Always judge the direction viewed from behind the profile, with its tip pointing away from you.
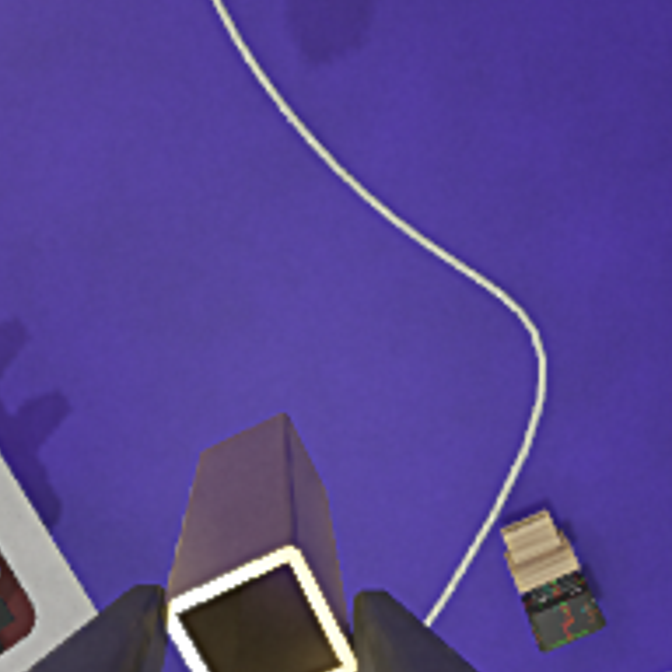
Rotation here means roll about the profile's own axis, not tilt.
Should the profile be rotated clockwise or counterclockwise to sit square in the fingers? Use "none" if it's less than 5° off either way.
clockwise
